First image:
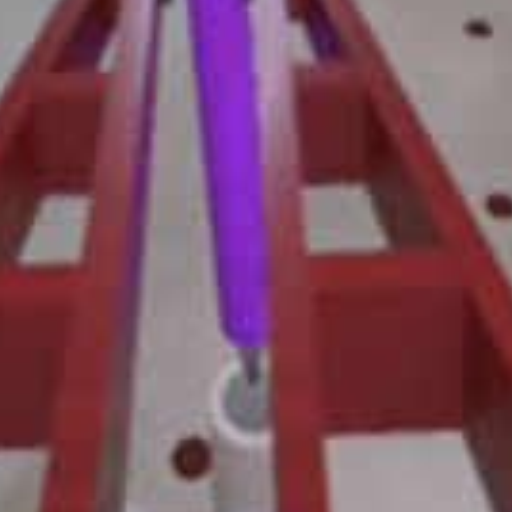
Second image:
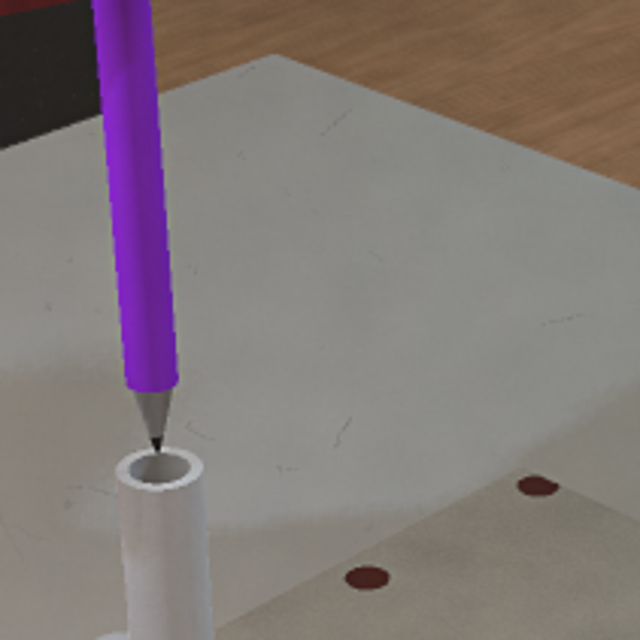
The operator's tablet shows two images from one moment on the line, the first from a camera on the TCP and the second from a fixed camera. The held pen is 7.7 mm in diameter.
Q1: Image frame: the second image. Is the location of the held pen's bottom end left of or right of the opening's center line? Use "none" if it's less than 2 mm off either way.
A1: none
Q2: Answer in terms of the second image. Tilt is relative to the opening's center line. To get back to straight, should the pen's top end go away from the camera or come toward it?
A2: Toward
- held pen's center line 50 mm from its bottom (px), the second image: x=131, y=125
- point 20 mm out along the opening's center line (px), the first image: x=250, y=285
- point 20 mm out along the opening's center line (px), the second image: x=150, y=347
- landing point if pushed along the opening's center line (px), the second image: x=159, y=468
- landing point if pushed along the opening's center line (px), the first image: x=254, y=399
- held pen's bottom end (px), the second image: x=157, y=451
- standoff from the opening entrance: 2.9 mm
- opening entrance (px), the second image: x=159, y=468
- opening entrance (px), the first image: x=254, y=399
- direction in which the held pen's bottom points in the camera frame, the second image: [0.04, 0.85, 0.53]
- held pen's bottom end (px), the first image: x=254, y=383
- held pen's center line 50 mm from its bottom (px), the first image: x=225, y=81
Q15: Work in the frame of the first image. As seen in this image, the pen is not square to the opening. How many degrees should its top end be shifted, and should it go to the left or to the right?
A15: 3 degrees, to the right
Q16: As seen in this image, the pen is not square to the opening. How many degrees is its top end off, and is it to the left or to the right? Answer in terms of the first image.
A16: 3 degrees, to the left
